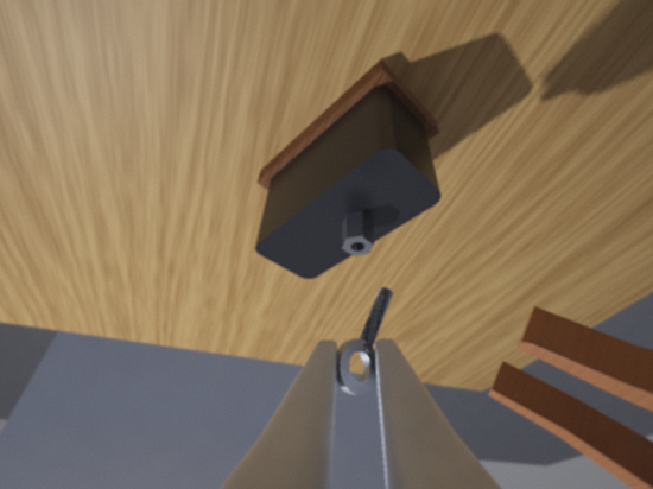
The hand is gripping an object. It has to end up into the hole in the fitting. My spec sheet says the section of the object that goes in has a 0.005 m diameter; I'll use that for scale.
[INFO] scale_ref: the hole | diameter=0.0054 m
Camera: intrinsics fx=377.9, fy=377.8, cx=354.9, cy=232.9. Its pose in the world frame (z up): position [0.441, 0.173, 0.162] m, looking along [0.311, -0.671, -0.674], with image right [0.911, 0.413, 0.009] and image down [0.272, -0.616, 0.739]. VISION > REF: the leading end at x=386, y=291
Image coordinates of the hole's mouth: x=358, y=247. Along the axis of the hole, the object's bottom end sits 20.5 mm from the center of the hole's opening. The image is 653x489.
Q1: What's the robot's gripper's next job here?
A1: Swing the object's back end 22° right, pivoting on its leading end. Move the object 9.4 mm left. Then push it straight in.
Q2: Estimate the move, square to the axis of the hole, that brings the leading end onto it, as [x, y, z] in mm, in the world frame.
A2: [-8.2, -4.5, 0.0]
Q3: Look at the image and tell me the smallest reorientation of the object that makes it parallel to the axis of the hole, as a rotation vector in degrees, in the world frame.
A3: [-10, 19, 0]
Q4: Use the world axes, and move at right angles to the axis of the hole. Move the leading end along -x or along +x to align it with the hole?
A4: -x
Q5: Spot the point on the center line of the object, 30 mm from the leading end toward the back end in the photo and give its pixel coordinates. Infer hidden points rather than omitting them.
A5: x=354, y=372
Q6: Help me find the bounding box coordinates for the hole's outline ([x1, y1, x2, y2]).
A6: [351, 242, 365, 251]
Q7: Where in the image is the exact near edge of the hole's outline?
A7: x=357, y=242
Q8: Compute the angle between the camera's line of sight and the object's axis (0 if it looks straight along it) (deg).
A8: 58°
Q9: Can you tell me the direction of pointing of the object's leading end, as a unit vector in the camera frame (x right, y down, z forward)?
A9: [0.36, -0.70, 0.61]
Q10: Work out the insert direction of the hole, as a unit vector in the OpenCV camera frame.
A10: [-0.01, -0.74, 0.67]
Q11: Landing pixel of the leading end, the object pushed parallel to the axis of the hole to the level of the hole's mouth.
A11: x=382, y=245
